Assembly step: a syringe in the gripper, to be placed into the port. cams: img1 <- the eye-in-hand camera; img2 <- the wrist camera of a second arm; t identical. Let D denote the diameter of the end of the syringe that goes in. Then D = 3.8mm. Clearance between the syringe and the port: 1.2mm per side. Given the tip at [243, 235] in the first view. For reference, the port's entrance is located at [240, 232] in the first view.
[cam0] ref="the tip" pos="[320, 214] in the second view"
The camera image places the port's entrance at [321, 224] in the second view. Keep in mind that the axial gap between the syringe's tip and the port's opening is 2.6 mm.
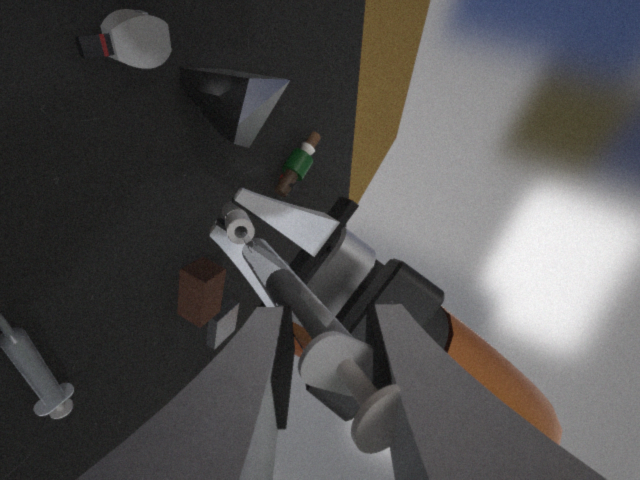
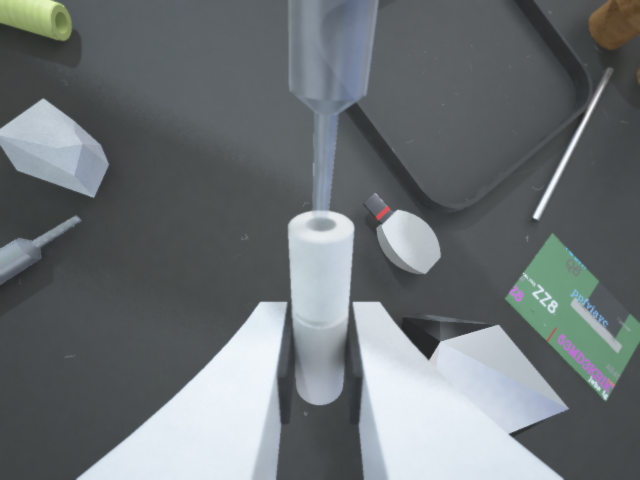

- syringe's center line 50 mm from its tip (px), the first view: [277, 279]
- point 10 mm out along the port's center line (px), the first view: [243, 237]
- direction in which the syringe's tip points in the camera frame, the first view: [-0.43, -0.31, 0.84]
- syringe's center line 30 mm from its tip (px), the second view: [331, 24]
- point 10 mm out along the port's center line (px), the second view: [321, 175]
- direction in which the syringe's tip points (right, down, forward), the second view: [-0.05, 0.79, 0.61]
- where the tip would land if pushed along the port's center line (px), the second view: [320, 227]
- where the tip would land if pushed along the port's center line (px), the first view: [242, 233]
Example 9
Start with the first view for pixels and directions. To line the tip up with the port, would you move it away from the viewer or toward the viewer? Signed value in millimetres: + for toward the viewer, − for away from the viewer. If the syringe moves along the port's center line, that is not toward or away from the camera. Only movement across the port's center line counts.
1.1
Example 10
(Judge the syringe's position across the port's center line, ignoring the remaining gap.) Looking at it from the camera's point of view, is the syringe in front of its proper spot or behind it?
behind
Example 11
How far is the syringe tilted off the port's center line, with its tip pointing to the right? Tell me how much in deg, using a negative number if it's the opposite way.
-6
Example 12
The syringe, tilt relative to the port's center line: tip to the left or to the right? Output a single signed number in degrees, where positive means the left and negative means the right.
6
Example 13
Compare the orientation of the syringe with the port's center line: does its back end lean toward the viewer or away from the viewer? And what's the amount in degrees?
away, 4 deg
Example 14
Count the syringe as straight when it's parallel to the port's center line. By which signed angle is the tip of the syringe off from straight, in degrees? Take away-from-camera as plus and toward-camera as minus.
-4°
